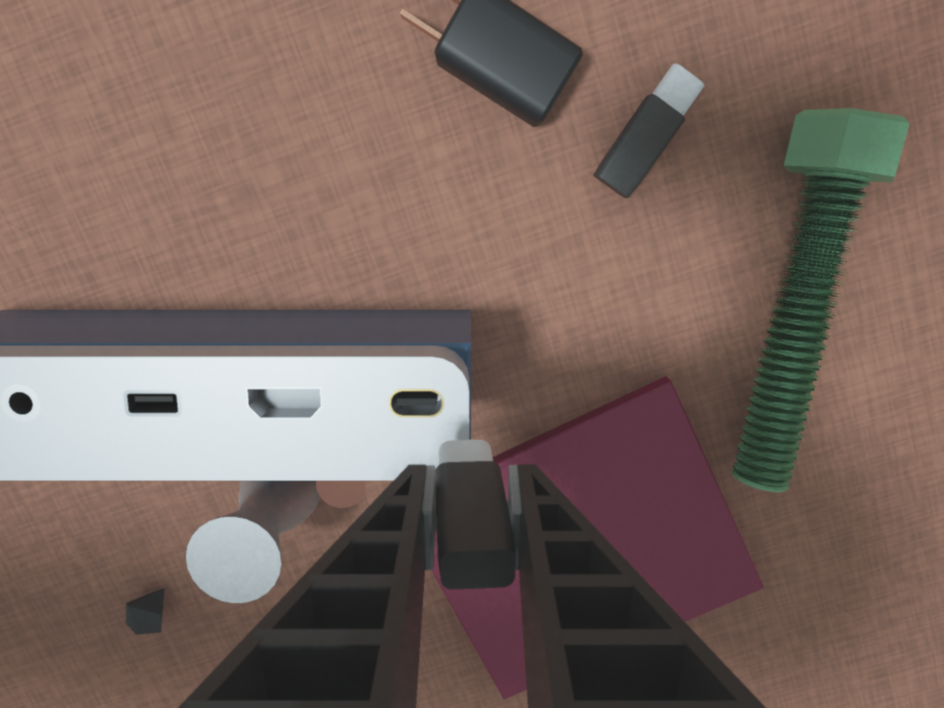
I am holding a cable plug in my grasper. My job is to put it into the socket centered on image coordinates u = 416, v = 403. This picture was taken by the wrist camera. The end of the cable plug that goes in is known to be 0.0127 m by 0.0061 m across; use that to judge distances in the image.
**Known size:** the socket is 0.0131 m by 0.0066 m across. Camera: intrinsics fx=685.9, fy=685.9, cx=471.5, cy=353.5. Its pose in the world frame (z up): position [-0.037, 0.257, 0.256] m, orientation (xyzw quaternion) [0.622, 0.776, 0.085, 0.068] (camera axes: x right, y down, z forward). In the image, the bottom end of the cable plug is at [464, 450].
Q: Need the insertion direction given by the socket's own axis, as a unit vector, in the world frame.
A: [0.00, 0.00, -1.00]

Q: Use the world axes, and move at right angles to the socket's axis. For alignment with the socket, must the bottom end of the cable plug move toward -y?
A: yes

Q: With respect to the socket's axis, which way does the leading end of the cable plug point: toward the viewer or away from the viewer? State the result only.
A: toward

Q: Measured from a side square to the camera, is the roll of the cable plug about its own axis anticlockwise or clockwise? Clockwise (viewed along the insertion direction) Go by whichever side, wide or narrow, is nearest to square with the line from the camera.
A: clockwise

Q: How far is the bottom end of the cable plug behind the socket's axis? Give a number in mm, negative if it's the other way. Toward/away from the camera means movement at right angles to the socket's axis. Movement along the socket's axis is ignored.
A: 6.8

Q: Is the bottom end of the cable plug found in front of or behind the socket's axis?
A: behind

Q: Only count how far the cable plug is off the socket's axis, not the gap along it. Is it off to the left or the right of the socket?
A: right
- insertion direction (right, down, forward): [0.00, -0.22, 0.98]
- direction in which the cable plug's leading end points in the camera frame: [-0.07, -0.38, 0.92]
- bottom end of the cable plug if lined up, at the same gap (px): [412, 416]
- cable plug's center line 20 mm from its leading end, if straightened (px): [463, 483]

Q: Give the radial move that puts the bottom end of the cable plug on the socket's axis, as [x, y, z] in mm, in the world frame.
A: [-5.8, -13.9, 0.0]

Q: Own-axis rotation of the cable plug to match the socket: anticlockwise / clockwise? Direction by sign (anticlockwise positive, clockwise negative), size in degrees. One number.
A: 0
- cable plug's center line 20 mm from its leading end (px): [470, 498]
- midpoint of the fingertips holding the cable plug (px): [472, 492]
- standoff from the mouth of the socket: 10.8 mm
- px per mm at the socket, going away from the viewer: 3.8
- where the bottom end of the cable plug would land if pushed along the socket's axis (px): [465, 435]
